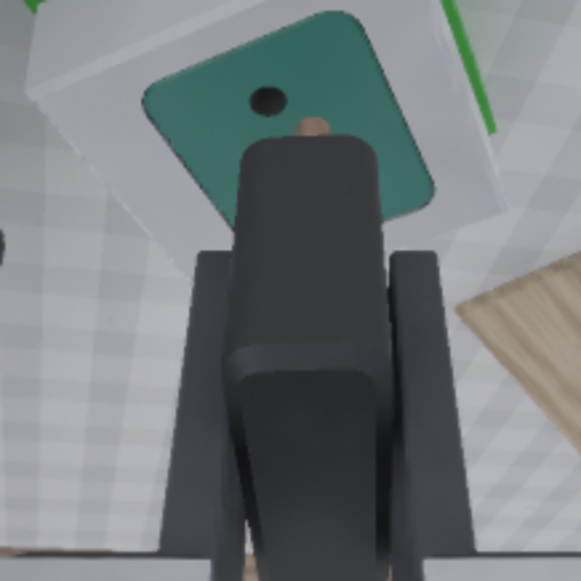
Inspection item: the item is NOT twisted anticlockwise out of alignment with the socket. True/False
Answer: True
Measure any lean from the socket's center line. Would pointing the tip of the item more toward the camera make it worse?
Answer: No
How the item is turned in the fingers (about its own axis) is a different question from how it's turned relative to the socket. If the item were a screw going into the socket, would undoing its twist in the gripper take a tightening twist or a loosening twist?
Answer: It would take a tightening twist of 3 degrees.
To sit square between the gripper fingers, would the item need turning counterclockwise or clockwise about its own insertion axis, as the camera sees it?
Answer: Clockwise
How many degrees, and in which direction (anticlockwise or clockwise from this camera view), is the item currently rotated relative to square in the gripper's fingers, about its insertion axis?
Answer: 3°, anticlockwise
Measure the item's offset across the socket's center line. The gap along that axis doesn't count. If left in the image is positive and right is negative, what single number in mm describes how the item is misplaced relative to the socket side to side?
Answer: -2 mm
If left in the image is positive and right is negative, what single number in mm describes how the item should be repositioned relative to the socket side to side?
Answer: +2 mm
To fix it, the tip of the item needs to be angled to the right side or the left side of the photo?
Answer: It needs to be angled to the left side.
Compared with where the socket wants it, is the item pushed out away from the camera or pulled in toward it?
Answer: Pulled in
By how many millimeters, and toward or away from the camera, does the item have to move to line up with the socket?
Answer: 3 mm away from the camera.
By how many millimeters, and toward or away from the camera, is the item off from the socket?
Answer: 3 mm toward the camera.
